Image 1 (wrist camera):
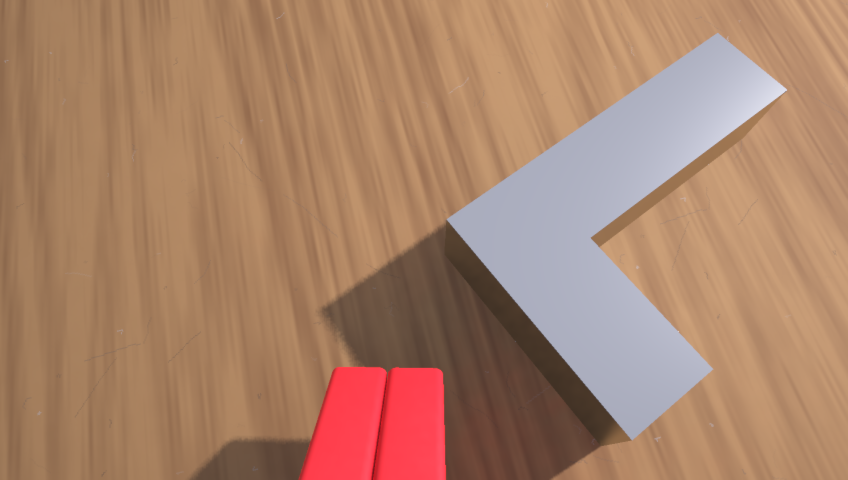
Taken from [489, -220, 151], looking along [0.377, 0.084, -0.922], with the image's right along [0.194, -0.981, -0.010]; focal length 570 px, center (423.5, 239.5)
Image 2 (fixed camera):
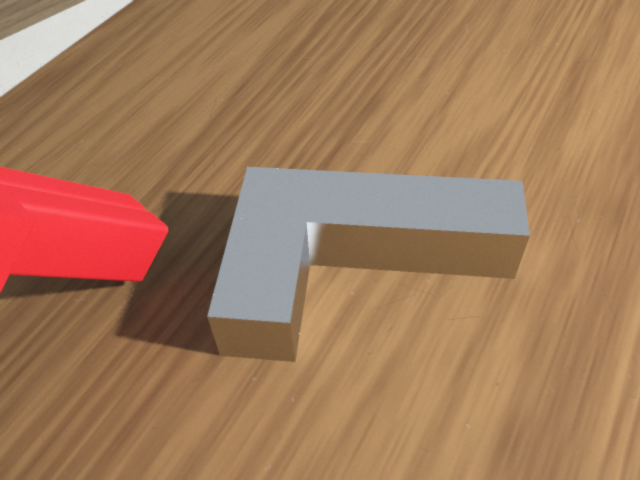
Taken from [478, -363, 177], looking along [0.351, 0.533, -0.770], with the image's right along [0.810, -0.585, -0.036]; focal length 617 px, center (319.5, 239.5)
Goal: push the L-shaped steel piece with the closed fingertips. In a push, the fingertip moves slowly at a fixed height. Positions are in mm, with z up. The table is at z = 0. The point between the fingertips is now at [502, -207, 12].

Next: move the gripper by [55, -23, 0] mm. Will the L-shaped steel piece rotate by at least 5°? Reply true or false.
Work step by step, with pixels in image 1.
The push goes from [388, 408] to [516, 216].
In image 1, it goes mostly up.
The center of mass is at [607, 218].
The push's line passes left of the center of mass.
Pushing up, left of the center of mass, turns it clockwise.
Answer: true
